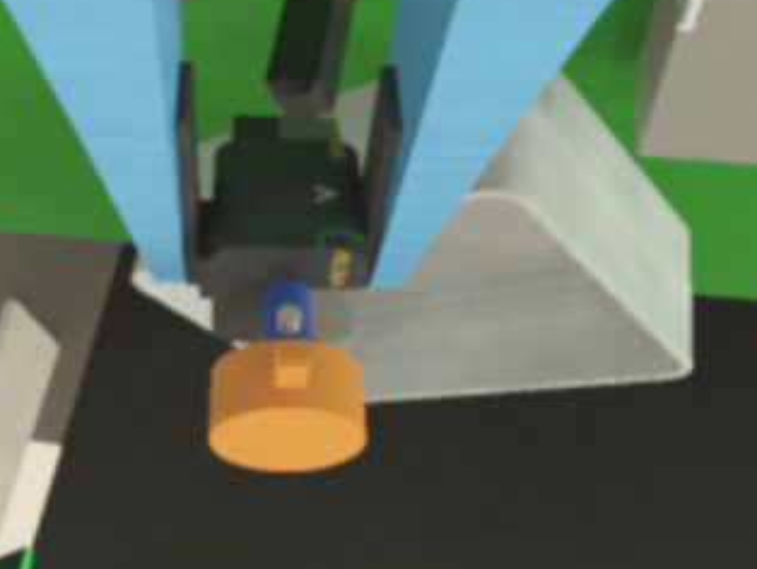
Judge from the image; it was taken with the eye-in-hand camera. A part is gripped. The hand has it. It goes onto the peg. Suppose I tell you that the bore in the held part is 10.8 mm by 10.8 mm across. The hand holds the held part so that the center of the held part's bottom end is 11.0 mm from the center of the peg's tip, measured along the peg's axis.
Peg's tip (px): [297, 106]
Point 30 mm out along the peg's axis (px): [266, 247]
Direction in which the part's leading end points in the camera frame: [0.01, -0.82, 0.58]
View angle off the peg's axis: 55°
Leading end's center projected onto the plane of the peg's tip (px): [294, 100]
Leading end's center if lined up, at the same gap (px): [286, 155]
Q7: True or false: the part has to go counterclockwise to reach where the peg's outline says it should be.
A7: True.
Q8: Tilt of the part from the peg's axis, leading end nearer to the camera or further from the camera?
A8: Further
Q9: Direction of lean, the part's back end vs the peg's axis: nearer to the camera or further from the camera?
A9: Nearer
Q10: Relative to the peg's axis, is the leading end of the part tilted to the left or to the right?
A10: Left
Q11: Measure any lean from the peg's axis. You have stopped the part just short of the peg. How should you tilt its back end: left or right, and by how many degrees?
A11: Left, 10°
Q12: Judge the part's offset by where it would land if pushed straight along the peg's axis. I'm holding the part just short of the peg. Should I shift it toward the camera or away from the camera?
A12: I should shift it away from the camera.
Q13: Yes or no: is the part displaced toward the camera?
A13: Yes
